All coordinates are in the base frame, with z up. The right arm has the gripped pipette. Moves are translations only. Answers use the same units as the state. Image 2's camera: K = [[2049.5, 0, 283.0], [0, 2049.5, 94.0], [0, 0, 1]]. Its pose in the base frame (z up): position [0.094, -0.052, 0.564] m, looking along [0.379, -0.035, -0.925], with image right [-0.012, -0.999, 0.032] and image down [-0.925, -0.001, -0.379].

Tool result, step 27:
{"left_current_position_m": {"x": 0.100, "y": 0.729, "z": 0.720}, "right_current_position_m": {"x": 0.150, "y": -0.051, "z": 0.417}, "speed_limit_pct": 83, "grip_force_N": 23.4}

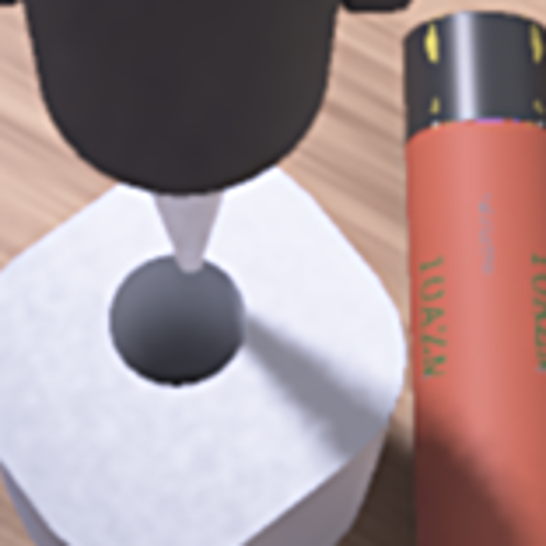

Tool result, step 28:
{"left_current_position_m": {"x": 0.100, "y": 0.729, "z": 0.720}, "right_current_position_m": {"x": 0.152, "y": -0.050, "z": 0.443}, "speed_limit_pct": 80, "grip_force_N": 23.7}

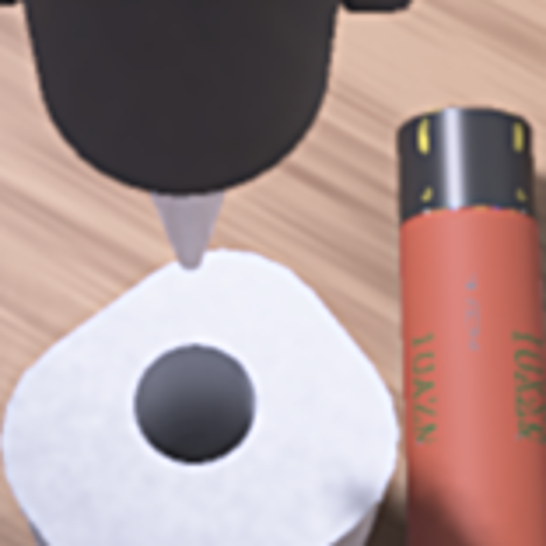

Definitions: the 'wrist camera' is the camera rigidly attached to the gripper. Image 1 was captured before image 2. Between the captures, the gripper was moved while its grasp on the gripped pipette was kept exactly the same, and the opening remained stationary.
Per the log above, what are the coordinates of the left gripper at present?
{"x": 0.100, "y": 0.729, "z": 0.720}
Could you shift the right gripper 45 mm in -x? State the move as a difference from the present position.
{"x": -0.045, "y": 0.000, "z": 0.000}
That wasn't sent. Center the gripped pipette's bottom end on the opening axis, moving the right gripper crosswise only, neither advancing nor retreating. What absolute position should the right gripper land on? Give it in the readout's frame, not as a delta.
{"x": 0.147, "y": -0.050, "z": 0.443}
